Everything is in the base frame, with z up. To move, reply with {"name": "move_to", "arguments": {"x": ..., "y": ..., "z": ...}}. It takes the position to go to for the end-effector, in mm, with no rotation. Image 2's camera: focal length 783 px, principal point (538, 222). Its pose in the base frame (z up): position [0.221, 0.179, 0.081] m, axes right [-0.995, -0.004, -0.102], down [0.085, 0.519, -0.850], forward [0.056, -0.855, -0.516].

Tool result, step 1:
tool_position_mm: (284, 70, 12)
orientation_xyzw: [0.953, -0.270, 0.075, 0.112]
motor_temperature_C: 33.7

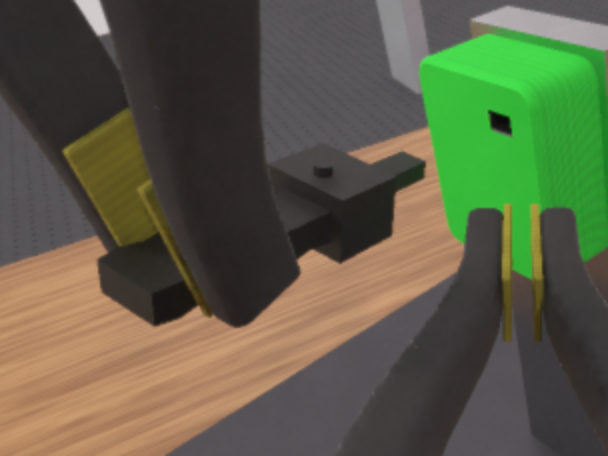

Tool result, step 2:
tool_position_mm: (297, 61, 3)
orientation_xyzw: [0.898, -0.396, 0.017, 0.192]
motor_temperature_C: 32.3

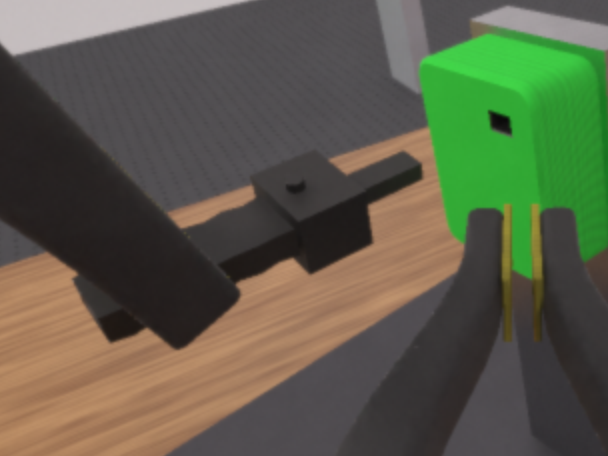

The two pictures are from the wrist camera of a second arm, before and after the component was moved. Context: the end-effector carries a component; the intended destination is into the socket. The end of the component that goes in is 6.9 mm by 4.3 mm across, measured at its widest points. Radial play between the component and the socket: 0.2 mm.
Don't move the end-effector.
{"name": "move_to", "arguments": {"x": 297, "y": 61, "z": 3}}
